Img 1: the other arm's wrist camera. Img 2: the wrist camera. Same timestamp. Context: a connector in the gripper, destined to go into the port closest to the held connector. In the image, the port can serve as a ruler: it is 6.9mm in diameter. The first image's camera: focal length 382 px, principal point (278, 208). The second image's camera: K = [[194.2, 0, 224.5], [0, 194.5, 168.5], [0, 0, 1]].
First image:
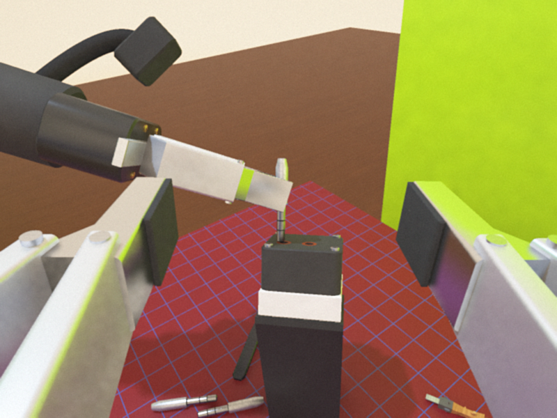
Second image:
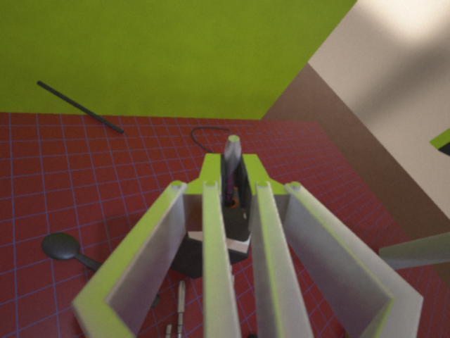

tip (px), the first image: (280, 241)
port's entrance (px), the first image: (283, 242)
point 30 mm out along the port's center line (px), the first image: (284, 204)
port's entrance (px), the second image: (231, 202)
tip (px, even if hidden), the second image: (228, 204)
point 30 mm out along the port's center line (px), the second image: (233, 177)
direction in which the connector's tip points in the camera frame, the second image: [-0.04, 0.70, 0.71]
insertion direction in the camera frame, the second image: [-0.04, 0.70, 0.71]
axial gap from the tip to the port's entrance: 0.2 mm
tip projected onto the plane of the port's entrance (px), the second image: (228, 204)
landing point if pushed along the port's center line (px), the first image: (280, 241)

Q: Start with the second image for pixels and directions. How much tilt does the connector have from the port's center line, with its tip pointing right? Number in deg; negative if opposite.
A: -0.1

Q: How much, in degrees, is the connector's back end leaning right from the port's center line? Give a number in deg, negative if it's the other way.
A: +0.1

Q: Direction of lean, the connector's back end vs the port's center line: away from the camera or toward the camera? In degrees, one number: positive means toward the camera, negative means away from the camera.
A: 0.0

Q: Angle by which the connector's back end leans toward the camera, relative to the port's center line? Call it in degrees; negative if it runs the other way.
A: 0.0

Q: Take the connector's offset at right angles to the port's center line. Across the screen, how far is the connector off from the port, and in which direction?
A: 2.1 mm to the left

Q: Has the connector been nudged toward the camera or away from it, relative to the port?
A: Toward it

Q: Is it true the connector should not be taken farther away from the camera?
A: No
